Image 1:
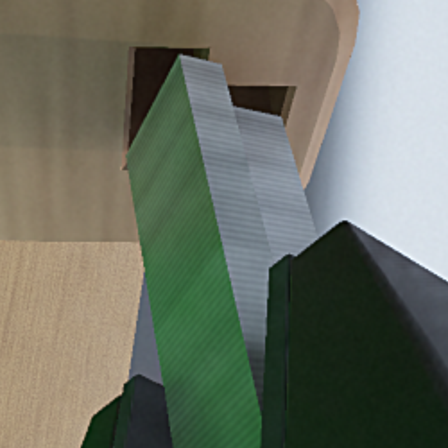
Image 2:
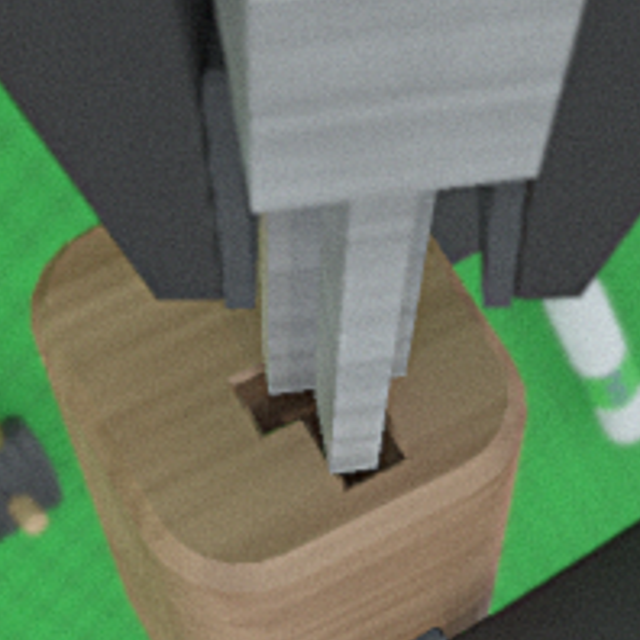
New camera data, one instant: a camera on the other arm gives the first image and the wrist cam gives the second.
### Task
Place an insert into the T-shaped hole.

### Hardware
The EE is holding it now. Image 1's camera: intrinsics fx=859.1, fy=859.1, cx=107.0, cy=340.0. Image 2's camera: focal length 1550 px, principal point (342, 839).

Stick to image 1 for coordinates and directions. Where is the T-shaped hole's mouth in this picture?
(206, 114)
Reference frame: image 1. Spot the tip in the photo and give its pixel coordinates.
(211, 121)
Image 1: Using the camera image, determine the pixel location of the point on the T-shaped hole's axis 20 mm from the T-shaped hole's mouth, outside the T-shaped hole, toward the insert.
(230, 351)
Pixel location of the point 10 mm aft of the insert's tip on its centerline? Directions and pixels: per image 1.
(237, 228)
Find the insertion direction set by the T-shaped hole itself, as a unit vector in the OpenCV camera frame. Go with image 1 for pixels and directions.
[-0.01, -0.85, 0.52]
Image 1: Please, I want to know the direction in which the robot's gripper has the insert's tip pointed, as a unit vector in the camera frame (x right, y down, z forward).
[-0.11, -0.85, 0.52]
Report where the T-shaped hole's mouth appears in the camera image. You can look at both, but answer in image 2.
(339, 408)
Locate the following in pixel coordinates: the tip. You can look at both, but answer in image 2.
(341, 407)
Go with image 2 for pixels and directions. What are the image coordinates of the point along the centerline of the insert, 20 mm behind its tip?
(355, 248)
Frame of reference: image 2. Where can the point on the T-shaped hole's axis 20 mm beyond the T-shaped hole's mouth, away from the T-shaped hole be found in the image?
(333, 226)
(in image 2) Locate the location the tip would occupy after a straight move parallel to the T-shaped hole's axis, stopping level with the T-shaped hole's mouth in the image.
(341, 411)
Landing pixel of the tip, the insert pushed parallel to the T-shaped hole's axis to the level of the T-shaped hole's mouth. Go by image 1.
(211, 114)
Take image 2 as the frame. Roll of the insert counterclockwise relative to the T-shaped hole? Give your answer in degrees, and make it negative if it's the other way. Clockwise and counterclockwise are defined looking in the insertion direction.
-19
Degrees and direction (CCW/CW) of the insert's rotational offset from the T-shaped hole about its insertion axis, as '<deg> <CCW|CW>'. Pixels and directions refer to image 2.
19 CW
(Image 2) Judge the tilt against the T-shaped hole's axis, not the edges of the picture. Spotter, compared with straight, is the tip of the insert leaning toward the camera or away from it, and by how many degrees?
Away from the camera, 5°
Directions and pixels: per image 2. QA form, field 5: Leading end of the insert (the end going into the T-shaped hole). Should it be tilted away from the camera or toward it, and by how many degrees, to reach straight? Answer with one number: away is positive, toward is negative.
-5°
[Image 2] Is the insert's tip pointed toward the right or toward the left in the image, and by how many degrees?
Toward the left, 3°
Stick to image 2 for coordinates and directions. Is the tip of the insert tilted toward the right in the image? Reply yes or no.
no
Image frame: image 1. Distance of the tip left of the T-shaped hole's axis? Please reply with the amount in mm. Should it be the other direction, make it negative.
-0.3
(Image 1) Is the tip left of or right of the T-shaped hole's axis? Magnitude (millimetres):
0.3 mm right
